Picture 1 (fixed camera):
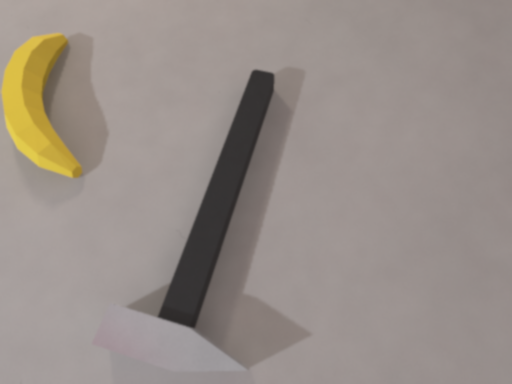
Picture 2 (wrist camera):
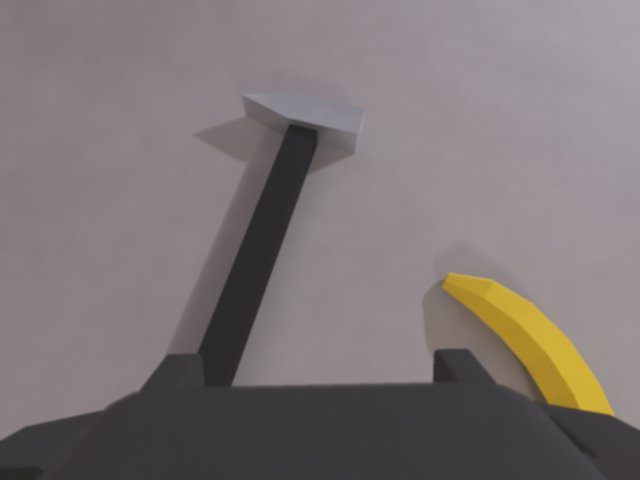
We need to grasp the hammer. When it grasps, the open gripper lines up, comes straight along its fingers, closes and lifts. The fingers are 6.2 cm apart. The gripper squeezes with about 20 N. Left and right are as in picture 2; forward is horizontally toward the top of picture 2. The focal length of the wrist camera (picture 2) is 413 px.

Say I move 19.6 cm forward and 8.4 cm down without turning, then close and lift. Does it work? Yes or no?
No

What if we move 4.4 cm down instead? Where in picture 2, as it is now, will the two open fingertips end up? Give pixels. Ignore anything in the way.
(234, 391) and (402, 388)
